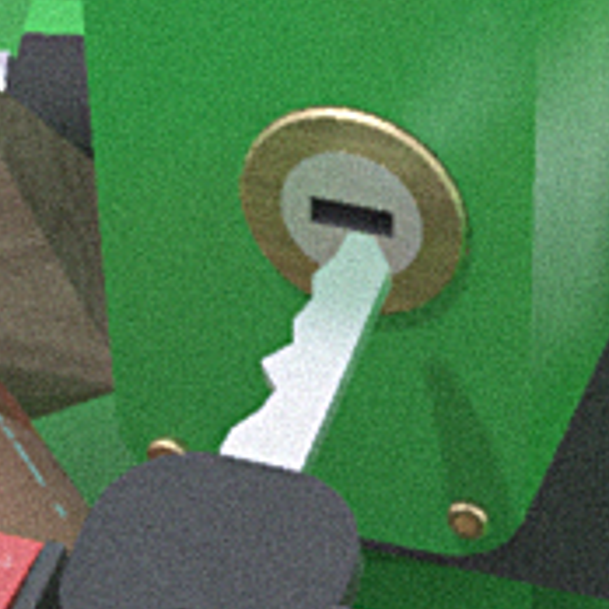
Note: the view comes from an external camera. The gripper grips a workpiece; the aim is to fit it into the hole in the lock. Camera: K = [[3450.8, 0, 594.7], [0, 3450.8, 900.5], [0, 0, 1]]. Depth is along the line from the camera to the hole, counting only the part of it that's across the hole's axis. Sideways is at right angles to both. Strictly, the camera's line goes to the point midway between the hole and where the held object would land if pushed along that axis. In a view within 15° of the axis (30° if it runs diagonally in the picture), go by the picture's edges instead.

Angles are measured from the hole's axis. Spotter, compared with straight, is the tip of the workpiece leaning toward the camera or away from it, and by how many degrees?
Toward the camera, 10.1°

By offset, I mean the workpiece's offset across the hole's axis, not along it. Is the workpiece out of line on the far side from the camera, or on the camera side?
On the camera side, 2.7 mm.
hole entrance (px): (351, 216)
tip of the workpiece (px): (362, 243)
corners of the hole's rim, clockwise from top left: (309, 195), (393, 211), (393, 238), (310, 222)
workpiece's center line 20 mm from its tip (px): (286, 411)
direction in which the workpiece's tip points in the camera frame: [0.28, -0.81, 0.52]
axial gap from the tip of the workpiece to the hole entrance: 5.7 mm
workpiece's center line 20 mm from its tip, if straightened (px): (285, 378)
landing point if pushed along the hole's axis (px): (382, 207)
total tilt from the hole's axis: 11.0 degrees
